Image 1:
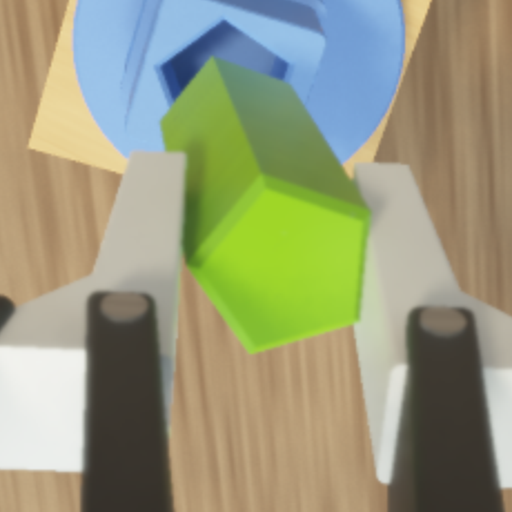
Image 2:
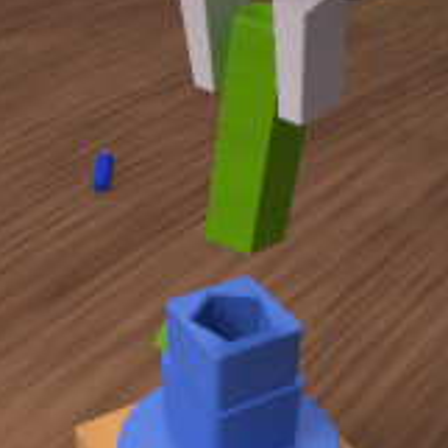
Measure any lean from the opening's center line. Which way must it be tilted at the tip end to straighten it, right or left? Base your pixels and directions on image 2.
right
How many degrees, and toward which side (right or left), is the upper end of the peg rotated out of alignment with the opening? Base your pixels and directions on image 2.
5° to the right
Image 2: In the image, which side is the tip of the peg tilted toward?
Left
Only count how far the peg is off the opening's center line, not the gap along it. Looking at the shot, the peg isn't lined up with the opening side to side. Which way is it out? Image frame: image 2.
Right
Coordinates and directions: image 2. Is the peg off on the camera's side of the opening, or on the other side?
the other side
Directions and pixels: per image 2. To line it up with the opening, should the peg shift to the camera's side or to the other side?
the camera's side
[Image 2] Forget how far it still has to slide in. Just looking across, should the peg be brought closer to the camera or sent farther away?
closer
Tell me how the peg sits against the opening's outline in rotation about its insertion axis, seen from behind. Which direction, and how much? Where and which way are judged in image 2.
Counterclockwise, 14 degrees
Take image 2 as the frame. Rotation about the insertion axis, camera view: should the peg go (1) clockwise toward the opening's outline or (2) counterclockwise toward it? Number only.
1
